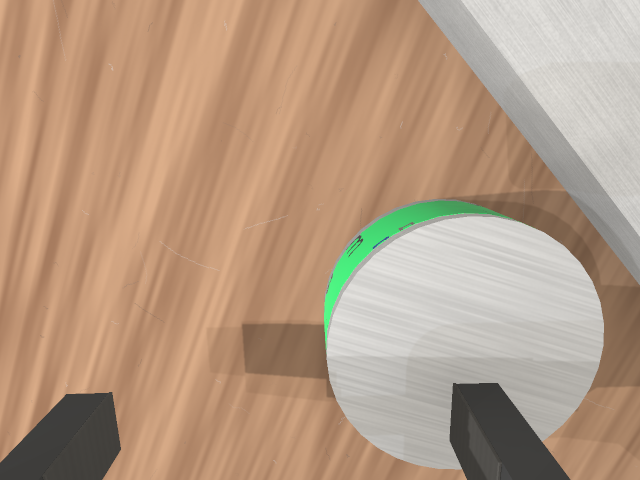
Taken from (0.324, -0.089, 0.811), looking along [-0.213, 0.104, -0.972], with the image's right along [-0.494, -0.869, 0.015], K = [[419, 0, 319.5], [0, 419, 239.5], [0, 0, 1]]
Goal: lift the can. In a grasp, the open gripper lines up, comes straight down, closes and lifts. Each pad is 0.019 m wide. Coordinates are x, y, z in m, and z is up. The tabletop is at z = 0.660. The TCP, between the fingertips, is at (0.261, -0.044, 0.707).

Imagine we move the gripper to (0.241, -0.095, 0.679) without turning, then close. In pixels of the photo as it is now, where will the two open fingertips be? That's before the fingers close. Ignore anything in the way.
(310, 346) and (583, 339)

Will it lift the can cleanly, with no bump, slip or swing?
Yes.
